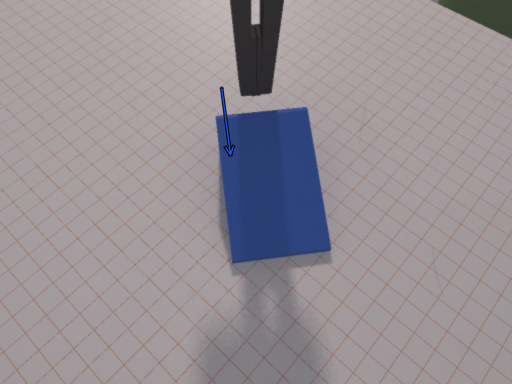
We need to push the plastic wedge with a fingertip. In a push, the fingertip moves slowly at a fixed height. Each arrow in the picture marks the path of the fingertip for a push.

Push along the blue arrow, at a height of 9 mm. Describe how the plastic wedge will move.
It slides, and turns counterclockwise by about 10° (seen from above).
